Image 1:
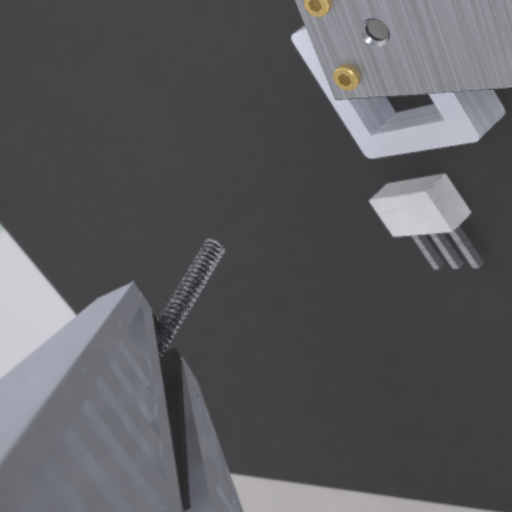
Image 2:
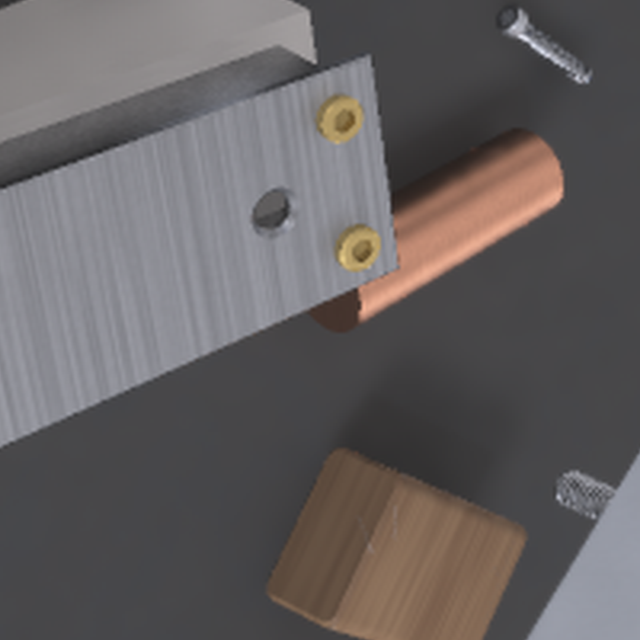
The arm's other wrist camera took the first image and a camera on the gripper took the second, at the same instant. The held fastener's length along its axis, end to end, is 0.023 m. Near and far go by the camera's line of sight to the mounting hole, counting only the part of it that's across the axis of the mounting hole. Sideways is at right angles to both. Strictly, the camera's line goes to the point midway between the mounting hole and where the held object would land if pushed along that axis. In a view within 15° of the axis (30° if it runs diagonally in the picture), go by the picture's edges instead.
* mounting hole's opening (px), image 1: [374, 32]
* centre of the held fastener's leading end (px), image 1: [215, 245]
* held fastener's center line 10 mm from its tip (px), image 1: [178, 306]
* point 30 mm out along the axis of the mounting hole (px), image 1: [290, 125]
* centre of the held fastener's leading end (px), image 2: [568, 487]
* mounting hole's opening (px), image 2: [275, 213]
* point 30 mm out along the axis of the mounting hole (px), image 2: [434, 315]
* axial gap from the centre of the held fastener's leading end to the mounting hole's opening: 60.3 mm
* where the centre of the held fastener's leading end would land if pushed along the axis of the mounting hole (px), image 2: [217, 244]
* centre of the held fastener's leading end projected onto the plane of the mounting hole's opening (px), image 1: [409, 23]
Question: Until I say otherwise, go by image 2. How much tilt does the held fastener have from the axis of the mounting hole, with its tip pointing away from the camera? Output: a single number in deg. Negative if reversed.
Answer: 9
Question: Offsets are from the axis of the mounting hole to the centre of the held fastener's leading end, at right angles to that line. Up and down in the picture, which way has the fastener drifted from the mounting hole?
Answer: Down
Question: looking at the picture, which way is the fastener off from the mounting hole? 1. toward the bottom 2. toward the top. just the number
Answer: 1
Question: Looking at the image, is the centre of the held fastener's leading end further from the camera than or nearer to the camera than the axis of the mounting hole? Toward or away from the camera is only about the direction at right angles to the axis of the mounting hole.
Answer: nearer
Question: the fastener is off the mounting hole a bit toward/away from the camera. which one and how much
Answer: toward, 3.8 mm
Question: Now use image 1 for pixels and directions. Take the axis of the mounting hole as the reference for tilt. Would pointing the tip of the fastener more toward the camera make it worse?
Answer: Yes
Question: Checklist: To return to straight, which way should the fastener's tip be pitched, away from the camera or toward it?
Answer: The tip should be pitched 6° away from the camera.
